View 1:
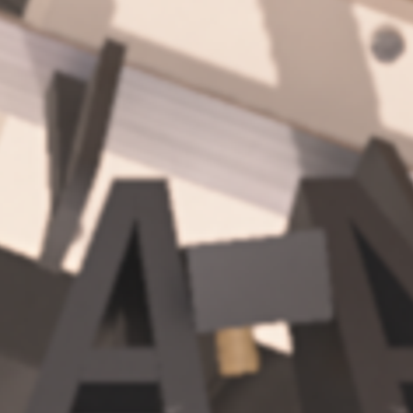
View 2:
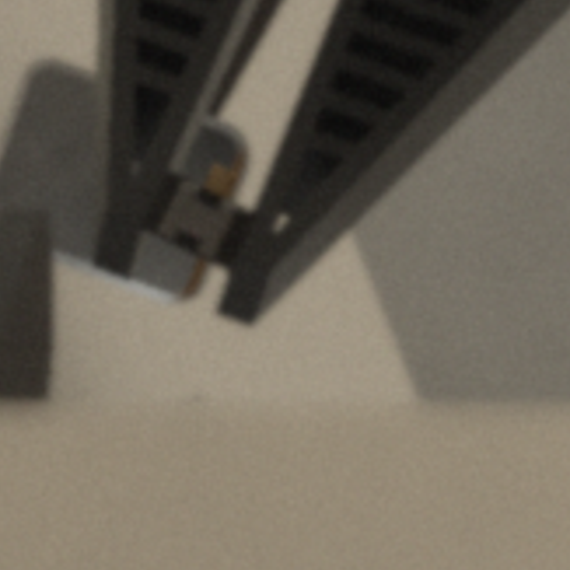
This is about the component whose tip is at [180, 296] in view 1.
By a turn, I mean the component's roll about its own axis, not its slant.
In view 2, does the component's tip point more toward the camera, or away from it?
Toward
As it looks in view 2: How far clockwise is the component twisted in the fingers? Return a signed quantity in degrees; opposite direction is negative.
5.9
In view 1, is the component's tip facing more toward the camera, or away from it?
Away
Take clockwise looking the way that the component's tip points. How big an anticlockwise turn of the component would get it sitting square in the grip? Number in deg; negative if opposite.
-5.9
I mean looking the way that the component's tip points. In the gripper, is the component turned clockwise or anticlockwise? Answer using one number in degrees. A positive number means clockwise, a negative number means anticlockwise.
-5.9
